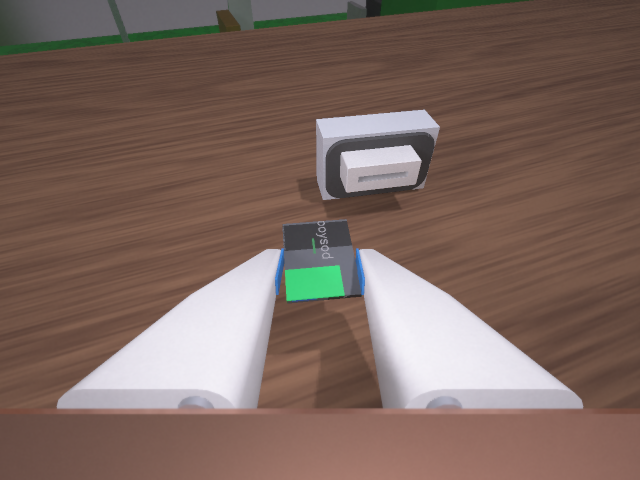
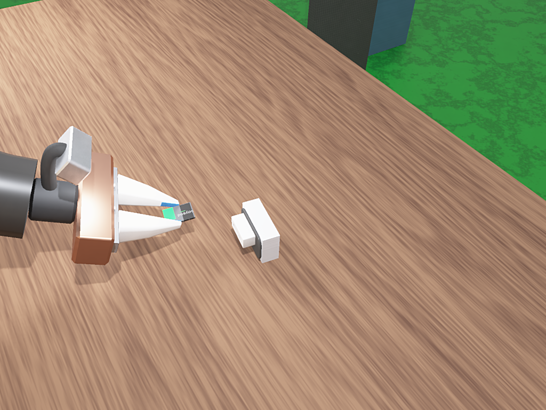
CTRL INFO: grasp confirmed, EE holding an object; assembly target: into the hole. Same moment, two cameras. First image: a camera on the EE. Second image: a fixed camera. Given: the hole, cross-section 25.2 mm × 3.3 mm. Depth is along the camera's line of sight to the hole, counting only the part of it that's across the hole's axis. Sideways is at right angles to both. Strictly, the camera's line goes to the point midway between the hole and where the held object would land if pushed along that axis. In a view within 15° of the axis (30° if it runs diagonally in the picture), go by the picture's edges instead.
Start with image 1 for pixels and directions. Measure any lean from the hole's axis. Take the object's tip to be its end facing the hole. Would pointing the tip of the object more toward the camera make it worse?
Yes
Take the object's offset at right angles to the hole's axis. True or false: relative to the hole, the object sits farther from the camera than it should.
False
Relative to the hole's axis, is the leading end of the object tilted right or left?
right
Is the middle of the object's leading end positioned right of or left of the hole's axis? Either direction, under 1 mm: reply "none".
left
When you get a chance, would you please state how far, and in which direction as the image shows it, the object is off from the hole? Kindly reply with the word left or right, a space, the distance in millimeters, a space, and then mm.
left 34.0 mm
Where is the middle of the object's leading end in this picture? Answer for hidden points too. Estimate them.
[314, 223]
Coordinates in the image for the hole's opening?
[383, 176]
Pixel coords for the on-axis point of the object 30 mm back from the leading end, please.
[324, 293]
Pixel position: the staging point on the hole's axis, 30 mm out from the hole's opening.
[405, 217]
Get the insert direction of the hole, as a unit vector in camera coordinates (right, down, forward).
[-0.18, -0.70, 0.69]
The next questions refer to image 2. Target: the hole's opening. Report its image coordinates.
[237, 232]
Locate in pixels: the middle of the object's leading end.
[192, 210]
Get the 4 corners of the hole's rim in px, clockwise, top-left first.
[233, 223], [241, 239], [241, 241], [233, 225]
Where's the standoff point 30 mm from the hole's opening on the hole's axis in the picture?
[211, 240]
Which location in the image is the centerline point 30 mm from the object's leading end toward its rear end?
[166, 217]
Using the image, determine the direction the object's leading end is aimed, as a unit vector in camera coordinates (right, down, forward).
[0.94, -0.28, 0.18]
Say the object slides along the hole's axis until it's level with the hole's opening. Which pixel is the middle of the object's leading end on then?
[224, 201]
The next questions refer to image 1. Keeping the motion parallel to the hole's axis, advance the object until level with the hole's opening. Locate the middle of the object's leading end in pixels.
[300, 167]
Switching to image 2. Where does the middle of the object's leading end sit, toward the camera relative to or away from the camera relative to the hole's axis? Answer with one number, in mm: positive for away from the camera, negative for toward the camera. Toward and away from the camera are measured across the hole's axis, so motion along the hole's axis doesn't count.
19.0
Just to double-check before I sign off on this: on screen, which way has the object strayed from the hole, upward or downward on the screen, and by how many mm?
Upward, 36.9 mm
